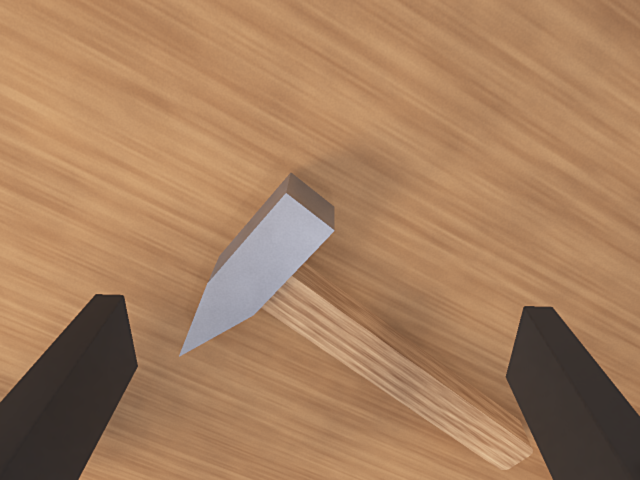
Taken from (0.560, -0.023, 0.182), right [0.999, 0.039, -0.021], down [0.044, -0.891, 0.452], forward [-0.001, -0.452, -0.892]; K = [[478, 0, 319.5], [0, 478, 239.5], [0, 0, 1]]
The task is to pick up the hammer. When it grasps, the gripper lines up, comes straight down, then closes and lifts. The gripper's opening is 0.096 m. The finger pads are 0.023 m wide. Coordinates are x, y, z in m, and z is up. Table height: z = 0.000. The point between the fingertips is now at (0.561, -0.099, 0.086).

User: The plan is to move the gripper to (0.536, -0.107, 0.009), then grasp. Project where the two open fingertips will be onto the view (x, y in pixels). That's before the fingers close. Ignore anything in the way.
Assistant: (141, 226) and (380, 232)

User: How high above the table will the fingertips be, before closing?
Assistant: 0.009 m

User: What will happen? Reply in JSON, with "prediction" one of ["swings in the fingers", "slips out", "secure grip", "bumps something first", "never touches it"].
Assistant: {"prediction": "secure grip"}

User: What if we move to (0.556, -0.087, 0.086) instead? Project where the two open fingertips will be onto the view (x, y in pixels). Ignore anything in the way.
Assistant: (103, 290) and (504, 301)
